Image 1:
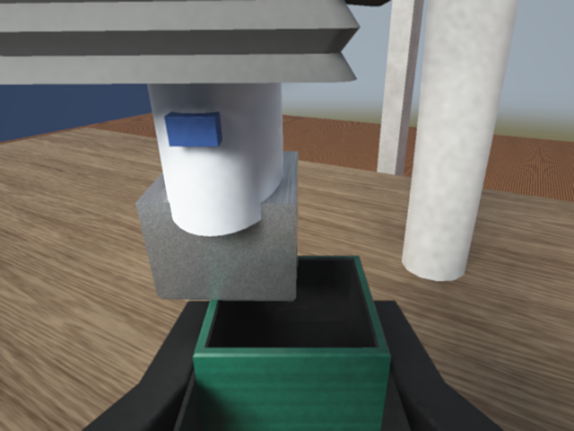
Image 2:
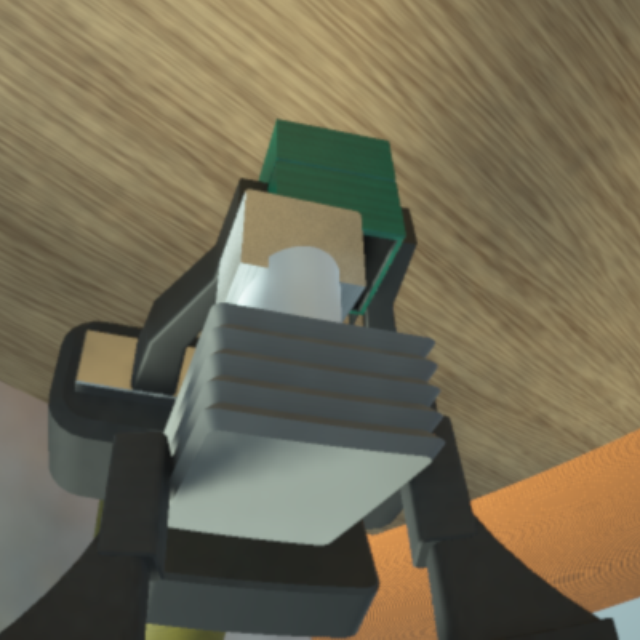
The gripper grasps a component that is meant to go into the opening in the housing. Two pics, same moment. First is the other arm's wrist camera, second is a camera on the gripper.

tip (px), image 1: [237, 262]
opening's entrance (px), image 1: [291, 295]
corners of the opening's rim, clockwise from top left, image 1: [231, 259], [352, 258], [376, 345], [207, 346]
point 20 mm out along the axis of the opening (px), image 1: [291, 200]
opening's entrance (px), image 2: [323, 269]
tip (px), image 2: [287, 235]
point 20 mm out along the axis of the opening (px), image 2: [326, 335]
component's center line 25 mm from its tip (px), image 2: [285, 326]
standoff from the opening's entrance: 1.0 mm
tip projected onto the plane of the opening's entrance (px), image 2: [287, 232]
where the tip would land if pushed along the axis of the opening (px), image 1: [237, 266]

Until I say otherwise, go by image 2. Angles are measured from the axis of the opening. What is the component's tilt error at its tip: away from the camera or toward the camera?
The tip is off by 3° toward the camera.

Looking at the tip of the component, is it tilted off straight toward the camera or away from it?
Toward

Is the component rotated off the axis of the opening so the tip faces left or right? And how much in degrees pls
1° right

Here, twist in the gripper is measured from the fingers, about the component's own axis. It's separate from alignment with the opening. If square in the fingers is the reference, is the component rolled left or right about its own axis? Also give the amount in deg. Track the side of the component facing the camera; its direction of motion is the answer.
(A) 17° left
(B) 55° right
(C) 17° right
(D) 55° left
C

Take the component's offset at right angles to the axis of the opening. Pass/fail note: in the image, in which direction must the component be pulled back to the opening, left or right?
Right

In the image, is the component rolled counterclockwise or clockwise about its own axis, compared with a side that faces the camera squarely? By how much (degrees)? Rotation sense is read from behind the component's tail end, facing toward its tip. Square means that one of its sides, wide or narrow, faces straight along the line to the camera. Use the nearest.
15° clockwise

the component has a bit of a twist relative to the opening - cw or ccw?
cw

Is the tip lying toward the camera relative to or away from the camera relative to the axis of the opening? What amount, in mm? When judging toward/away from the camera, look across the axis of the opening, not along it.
13.6 mm toward

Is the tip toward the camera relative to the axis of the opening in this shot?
yes
